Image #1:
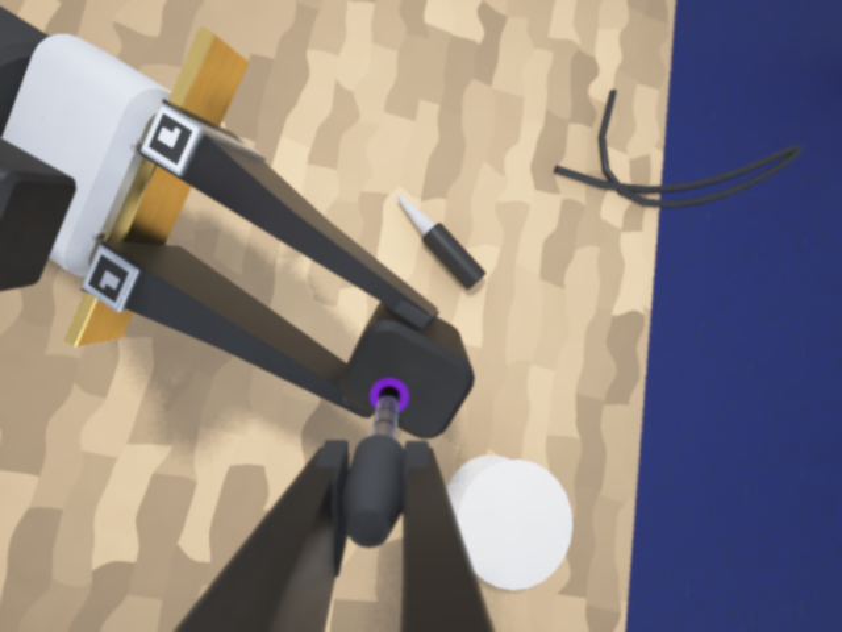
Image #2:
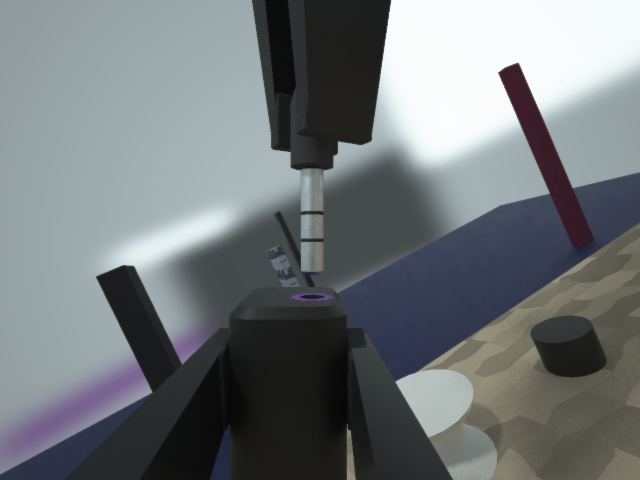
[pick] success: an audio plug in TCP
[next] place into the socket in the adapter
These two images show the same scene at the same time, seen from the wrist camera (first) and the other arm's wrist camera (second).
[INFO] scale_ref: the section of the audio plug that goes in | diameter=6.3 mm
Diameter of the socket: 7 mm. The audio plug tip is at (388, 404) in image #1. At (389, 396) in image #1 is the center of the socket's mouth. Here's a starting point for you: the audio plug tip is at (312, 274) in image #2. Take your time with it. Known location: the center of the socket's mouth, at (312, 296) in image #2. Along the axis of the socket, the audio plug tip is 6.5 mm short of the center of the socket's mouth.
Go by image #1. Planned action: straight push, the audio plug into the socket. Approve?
Yes. It's lined up and straight, so push it straight in.
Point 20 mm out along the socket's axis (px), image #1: (384, 425)
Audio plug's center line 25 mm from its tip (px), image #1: (381, 447)
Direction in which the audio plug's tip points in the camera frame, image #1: [-0.01, -0.22, 0.98]
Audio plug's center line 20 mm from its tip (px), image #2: (312, 202)
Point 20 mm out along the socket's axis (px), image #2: (312, 225)
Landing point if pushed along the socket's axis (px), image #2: (312, 296)
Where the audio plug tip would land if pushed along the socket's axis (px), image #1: (389, 396)
